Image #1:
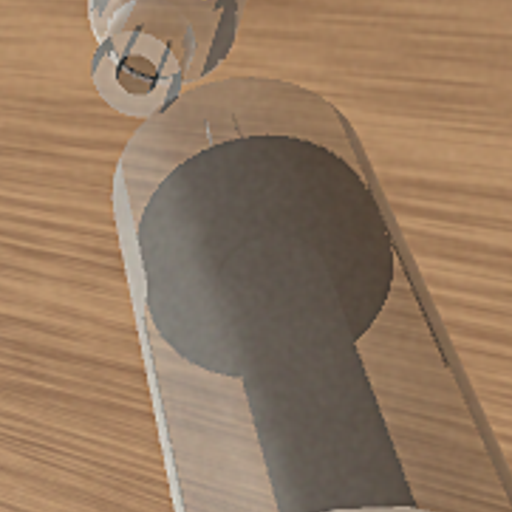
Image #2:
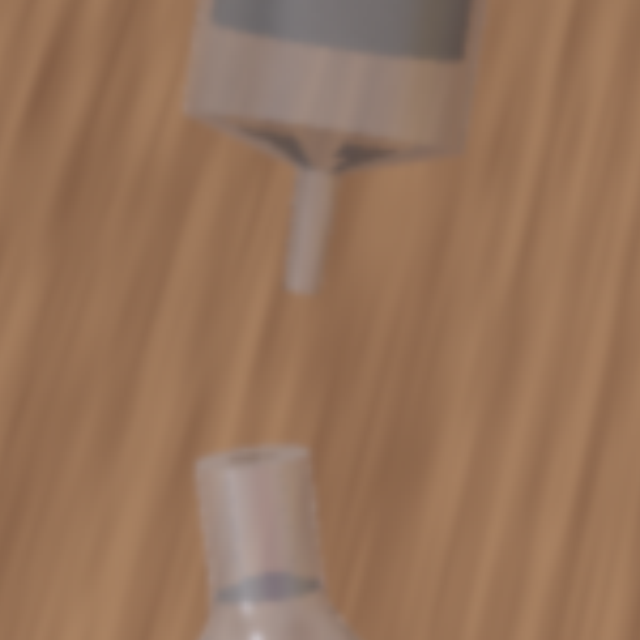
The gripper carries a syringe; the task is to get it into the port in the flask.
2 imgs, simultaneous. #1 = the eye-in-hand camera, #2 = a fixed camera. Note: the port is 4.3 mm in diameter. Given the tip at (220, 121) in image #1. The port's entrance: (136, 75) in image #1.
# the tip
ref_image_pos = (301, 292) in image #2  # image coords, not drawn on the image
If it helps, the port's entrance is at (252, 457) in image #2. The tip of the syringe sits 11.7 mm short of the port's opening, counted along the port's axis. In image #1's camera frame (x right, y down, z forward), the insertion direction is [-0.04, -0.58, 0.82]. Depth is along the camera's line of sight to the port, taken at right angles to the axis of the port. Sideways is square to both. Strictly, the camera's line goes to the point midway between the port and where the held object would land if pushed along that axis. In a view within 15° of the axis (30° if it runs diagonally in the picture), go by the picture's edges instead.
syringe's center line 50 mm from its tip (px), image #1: (335, 473)
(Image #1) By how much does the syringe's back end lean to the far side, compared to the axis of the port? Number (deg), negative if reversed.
1
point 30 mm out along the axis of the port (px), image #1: (81, 202)
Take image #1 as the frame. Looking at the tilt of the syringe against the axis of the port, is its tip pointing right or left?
left
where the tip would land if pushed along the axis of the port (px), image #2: (317, 432)
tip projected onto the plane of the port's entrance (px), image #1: (232, 77)
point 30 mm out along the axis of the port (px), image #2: (207, 84)
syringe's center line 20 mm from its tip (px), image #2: (336, 47)
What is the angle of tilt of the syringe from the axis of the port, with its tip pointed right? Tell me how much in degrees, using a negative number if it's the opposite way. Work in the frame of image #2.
-15
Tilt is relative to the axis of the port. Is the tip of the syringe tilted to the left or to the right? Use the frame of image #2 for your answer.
The tip is tilted to the left.
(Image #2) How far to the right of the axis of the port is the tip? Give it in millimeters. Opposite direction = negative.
6
